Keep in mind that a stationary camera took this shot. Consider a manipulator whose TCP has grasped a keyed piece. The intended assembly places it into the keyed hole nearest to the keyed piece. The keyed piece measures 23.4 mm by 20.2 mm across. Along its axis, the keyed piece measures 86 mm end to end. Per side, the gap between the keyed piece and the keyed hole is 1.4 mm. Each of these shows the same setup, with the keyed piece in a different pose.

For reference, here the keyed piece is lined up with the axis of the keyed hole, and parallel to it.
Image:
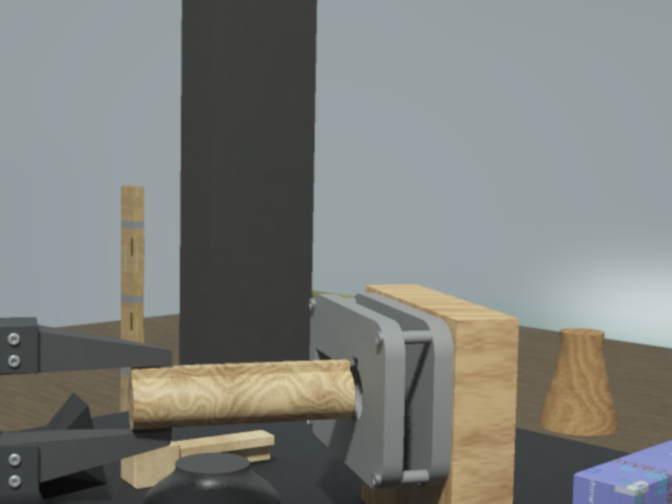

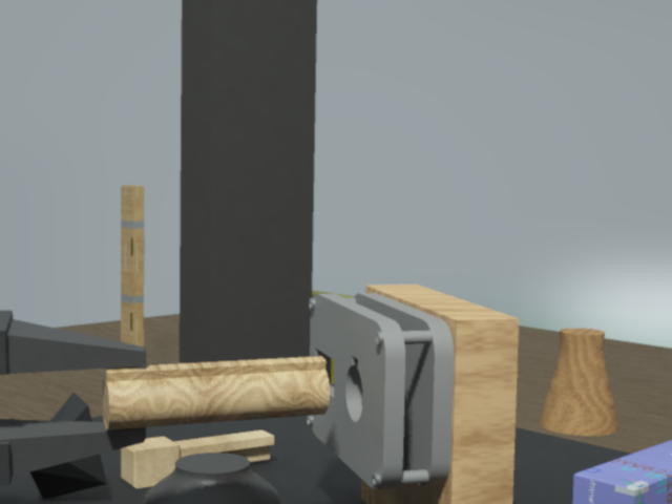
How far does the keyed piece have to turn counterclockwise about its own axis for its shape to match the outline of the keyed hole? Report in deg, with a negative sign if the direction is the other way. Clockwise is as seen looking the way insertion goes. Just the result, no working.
10.6
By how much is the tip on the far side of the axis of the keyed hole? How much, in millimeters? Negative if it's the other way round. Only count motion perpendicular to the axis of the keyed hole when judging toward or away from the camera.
4.0
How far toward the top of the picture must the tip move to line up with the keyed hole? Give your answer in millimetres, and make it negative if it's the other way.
-2.0
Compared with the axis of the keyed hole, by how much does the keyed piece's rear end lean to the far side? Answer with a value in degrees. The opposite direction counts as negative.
-2.9
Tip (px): (321, 389)
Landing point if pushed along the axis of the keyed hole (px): (351, 388)
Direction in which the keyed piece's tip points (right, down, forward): [0.94, -0.02, 0.33]

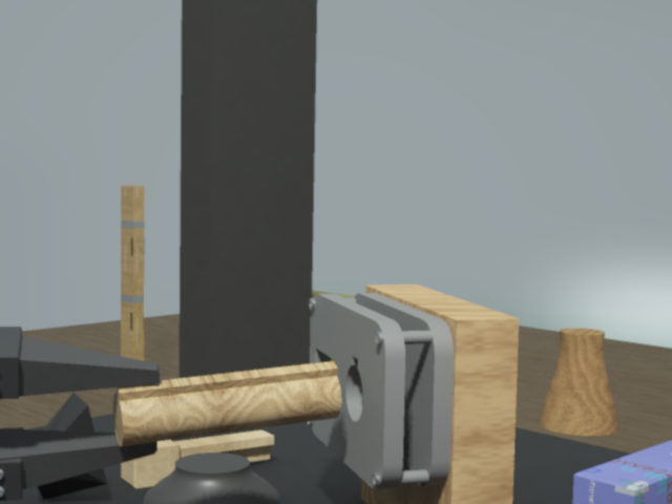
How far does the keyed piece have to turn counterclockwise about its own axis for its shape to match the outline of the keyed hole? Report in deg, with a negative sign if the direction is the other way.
19.6
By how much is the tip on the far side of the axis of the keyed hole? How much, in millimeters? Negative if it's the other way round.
1.4
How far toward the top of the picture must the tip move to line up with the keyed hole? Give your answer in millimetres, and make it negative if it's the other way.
-0.3
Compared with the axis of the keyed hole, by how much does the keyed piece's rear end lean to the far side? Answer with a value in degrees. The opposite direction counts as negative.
-4.1
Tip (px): (332, 393)
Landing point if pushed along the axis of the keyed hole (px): (353, 392)
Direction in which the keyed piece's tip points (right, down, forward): [0.93, -0.07, 0.36]

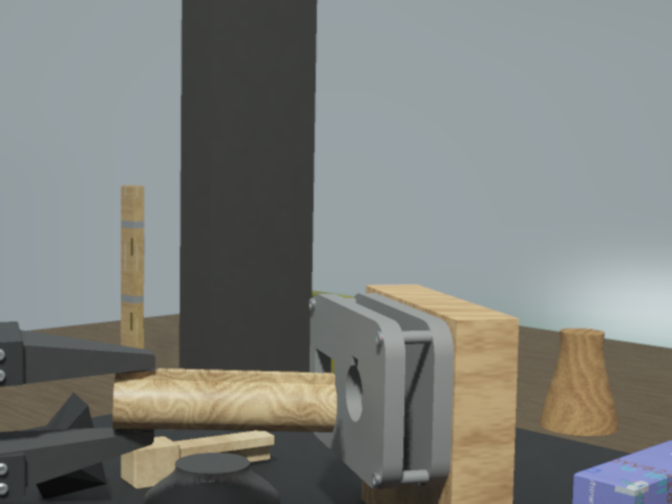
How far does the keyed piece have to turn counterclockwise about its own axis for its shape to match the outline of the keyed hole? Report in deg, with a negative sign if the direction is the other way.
-1.0
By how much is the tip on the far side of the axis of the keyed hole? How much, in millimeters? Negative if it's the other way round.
1.4
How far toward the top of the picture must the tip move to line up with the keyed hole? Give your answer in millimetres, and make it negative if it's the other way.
5.2
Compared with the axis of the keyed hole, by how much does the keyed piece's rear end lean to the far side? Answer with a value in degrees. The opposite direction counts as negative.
5.4
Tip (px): (331, 407)
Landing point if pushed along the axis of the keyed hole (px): (353, 406)
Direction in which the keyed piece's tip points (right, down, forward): [0.98, 0.05, 0.18]

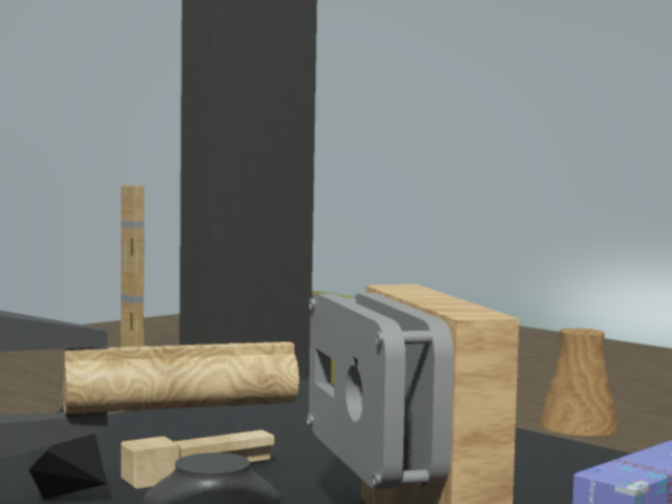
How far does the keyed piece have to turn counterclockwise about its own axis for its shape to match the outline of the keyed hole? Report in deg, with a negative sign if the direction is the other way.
1.0
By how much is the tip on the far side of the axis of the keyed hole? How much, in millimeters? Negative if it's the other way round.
-8.4
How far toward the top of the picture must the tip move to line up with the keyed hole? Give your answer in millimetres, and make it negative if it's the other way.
-7.4
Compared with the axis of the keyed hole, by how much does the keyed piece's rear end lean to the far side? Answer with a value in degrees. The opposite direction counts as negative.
-1.6
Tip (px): (291, 377)
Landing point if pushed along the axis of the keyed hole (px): (359, 374)
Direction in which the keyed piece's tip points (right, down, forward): [0.95, 0.00, 0.31]
